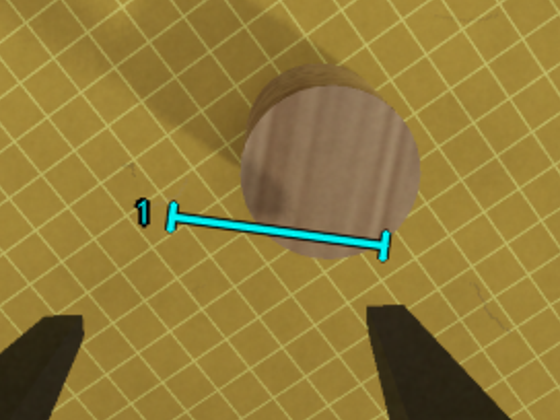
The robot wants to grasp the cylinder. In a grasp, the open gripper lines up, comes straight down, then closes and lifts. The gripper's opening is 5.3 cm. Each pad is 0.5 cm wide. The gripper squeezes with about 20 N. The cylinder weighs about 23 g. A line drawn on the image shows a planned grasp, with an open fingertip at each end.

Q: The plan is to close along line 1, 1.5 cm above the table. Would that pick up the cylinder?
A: No
